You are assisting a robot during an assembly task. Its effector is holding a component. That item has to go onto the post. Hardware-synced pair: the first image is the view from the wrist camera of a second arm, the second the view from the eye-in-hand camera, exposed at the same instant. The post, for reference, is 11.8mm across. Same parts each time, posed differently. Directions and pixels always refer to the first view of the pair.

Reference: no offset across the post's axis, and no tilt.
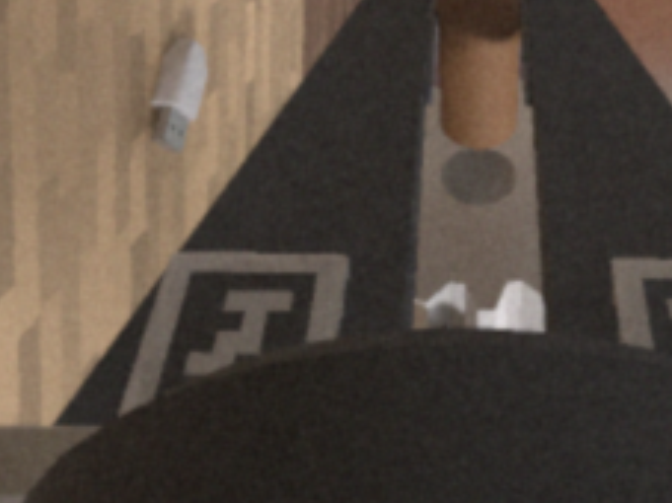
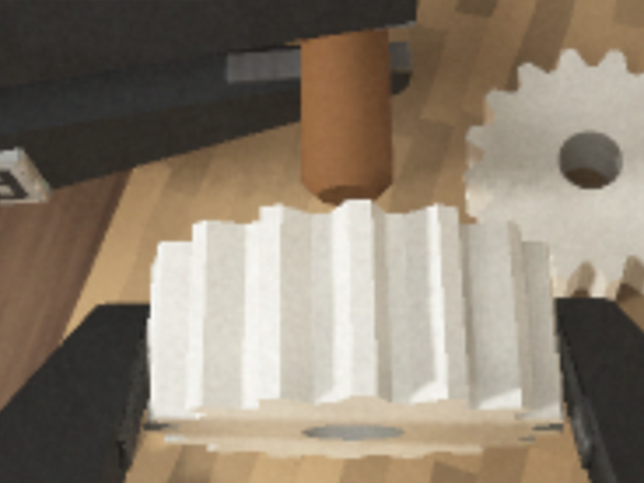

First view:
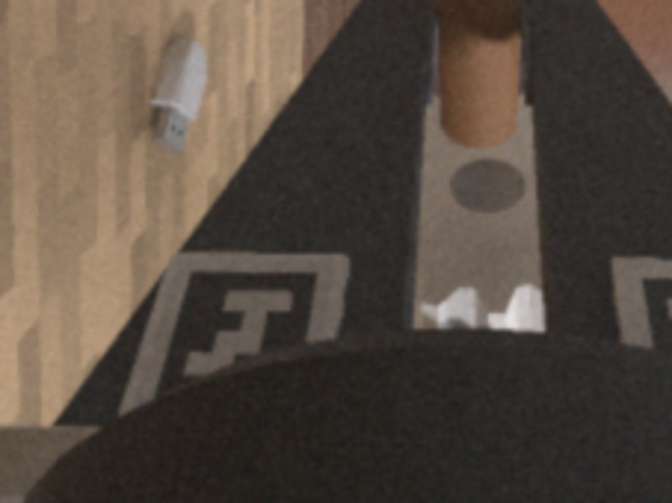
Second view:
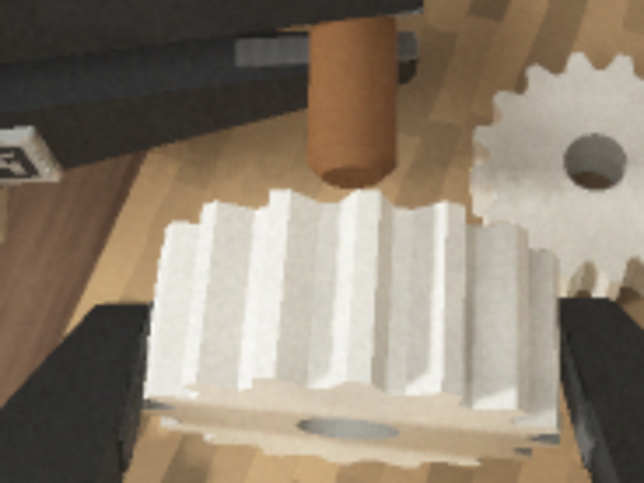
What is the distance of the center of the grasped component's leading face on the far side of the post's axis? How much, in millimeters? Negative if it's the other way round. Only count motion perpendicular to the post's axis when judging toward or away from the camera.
1
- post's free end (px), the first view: (478, 130)

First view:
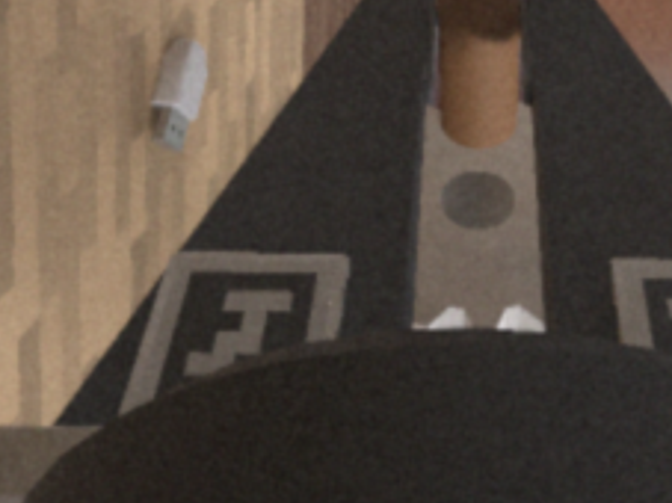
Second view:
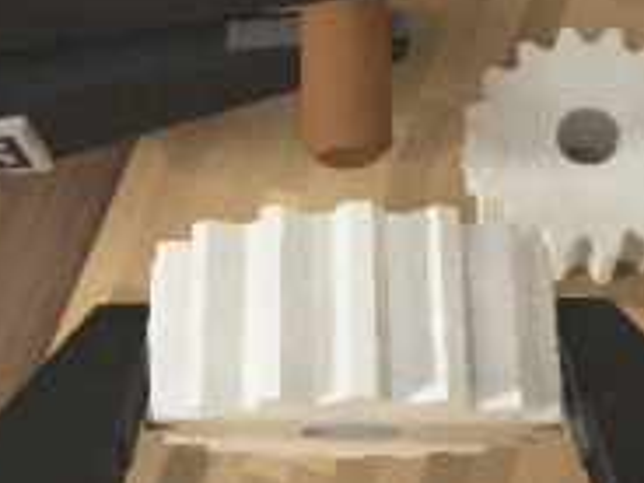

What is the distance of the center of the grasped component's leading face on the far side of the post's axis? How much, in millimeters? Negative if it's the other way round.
0
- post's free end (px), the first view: (478, 130)

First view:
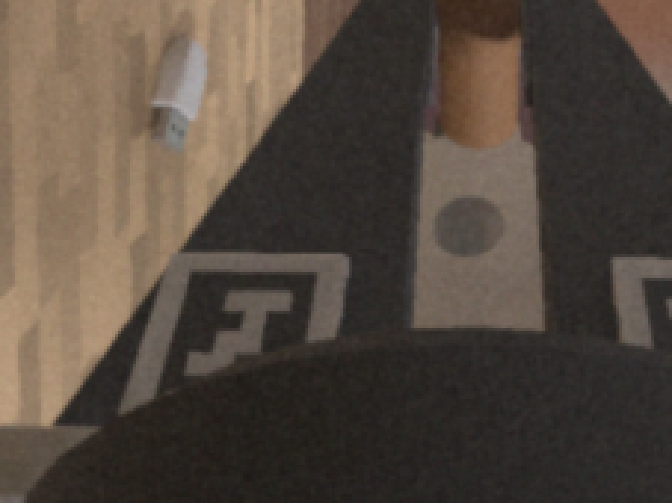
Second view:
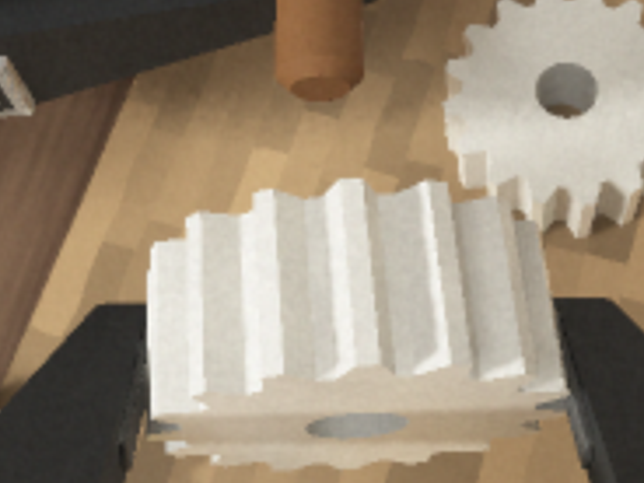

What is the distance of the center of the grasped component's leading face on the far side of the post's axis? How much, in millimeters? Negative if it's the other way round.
3
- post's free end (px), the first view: (478, 130)
